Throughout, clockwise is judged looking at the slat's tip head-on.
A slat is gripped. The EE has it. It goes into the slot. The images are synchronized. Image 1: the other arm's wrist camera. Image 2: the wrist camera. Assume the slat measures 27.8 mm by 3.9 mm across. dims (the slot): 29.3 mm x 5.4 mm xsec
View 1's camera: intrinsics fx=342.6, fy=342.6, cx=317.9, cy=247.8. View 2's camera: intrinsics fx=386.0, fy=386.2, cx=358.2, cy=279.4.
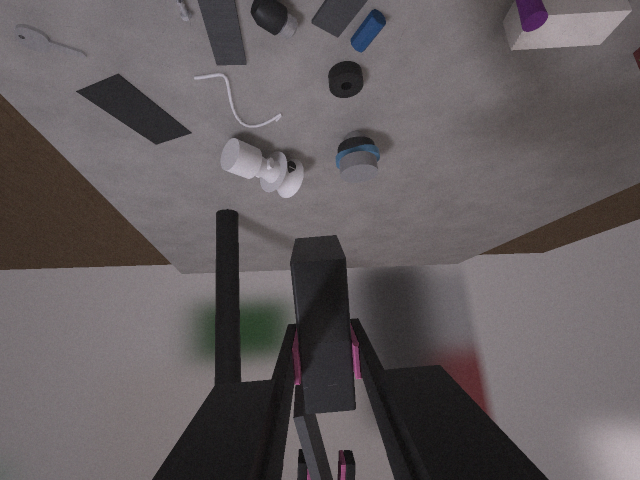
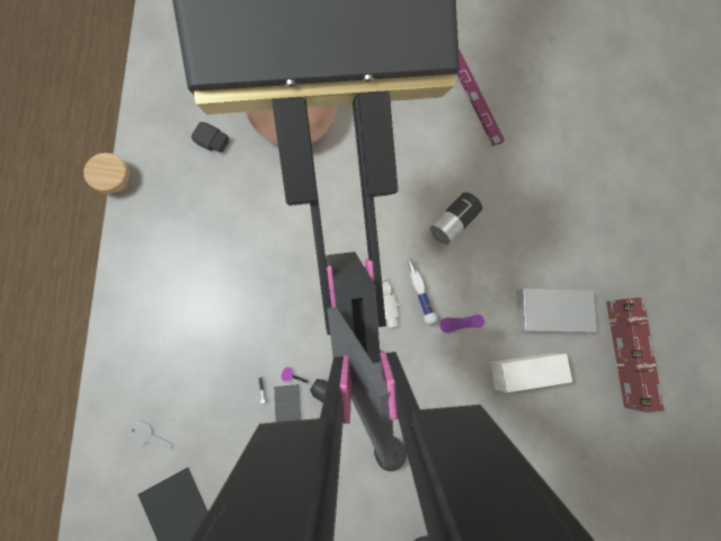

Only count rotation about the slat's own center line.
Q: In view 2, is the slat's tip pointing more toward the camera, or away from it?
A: Away
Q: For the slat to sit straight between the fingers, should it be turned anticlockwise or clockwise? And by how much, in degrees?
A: 0.2 degrees clockwise
